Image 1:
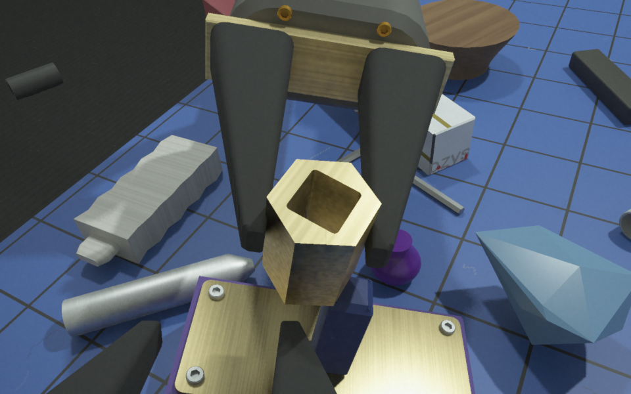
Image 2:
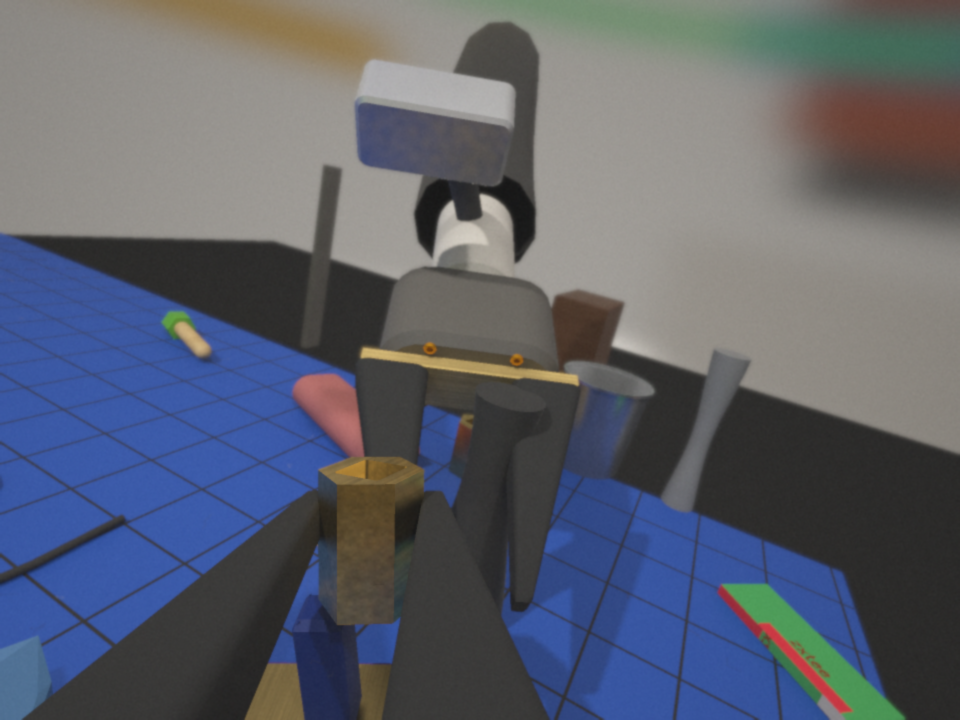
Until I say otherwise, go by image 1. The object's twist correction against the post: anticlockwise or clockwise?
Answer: The twist correction is anticlockwise.

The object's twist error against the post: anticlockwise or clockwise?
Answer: The twist error is clockwise.

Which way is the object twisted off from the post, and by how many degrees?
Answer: Clockwise, 24.1°

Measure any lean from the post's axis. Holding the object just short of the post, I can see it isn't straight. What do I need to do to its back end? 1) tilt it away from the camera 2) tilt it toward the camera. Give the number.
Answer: 1

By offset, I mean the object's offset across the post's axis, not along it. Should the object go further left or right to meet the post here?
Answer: right

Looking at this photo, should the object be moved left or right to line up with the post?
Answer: It should be moved right.
